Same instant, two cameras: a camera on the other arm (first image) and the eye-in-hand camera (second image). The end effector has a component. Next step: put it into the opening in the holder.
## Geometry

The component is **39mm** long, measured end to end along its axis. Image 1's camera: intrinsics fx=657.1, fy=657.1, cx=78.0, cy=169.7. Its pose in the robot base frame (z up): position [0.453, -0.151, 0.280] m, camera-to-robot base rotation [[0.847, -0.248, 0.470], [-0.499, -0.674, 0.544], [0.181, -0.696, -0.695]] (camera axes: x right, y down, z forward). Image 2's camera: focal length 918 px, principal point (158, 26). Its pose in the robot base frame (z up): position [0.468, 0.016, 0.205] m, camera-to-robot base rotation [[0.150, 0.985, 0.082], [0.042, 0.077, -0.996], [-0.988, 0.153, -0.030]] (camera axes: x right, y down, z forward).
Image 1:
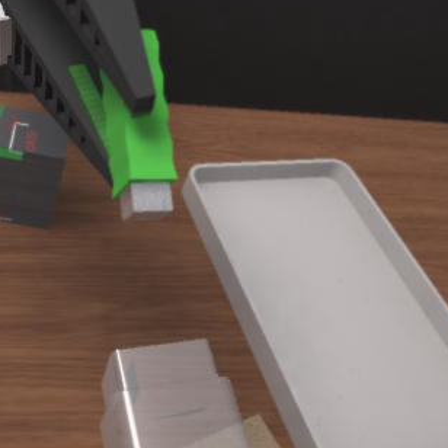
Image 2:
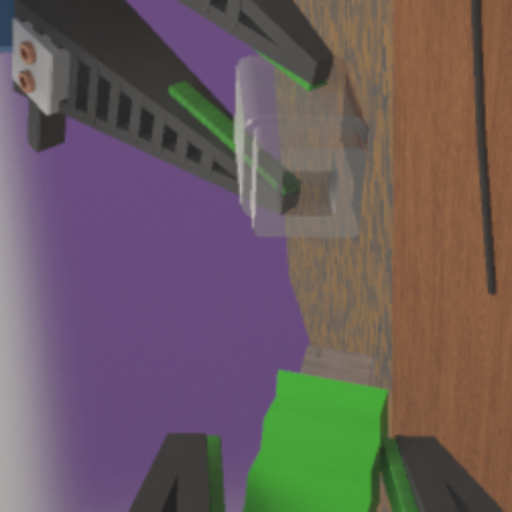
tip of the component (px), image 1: (147, 216)
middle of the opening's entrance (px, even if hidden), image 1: (152, 363)
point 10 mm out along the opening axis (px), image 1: (139, 308)
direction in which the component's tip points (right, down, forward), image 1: [0.08, 0.94, -0.32]
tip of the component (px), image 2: (340, 372)
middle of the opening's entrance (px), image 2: (309, 193)
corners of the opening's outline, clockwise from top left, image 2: (283, 171), (338, 171), (334, 216), (280, 215)
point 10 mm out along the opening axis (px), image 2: (318, 235)
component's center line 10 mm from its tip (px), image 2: (326, 438)
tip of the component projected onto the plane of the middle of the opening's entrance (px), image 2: (310, 226)
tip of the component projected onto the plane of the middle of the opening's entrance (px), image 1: (186, 359)
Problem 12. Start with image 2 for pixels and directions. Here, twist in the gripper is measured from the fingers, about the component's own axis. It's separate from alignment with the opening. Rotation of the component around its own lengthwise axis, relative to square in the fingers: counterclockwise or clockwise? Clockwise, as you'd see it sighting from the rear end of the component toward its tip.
counterclockwise
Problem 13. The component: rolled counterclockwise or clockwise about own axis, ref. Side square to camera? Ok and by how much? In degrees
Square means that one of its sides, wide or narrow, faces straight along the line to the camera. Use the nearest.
10° counterclockwise
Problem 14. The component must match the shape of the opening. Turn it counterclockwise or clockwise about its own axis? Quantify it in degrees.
5° clockwise
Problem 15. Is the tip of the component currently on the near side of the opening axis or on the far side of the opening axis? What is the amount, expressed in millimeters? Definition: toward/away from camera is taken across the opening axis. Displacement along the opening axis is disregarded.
6.0 mm to the far side
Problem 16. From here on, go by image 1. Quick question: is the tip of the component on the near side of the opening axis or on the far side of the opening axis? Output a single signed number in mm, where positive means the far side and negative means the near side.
2.2
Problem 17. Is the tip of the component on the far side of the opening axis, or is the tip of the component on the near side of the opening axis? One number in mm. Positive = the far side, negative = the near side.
2.2
